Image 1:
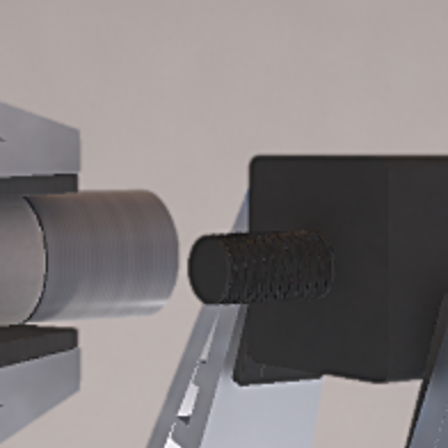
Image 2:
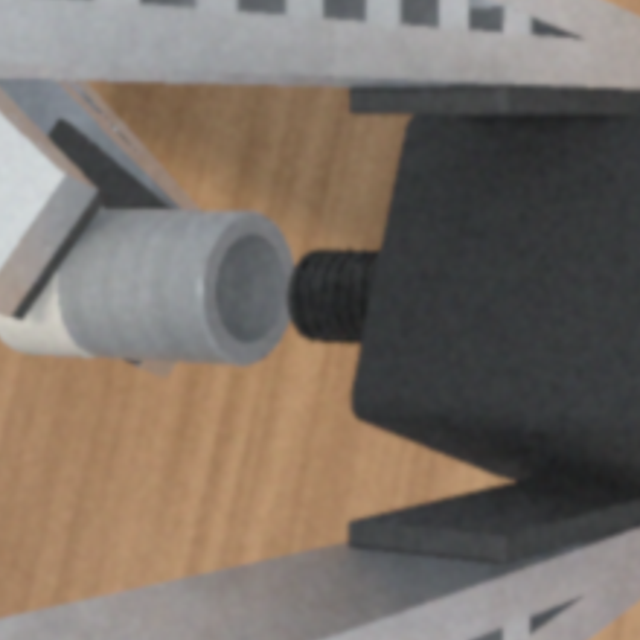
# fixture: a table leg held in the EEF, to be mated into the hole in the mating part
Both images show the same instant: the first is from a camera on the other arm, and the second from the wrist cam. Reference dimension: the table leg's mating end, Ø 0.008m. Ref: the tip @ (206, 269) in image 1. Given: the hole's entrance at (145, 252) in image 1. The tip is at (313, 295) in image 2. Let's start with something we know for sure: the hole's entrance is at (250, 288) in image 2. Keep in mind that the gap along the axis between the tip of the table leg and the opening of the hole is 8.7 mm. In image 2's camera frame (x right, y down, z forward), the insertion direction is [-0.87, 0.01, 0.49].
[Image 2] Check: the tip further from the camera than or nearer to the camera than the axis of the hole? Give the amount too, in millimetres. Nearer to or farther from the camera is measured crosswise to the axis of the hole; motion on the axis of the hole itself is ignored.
nearer, 2 mm
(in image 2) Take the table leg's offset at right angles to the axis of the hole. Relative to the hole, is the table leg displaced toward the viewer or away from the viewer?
Toward the viewer
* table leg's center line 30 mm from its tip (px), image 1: (414, 259)
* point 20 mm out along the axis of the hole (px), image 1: (294, 246)
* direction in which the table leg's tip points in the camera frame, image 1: [-0.85, 0.00, -0.52]
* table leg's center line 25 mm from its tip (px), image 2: (568, 306)
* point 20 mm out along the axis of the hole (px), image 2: (442, 295)
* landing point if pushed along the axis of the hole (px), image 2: (232, 292)
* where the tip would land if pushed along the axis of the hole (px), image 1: (140, 273)
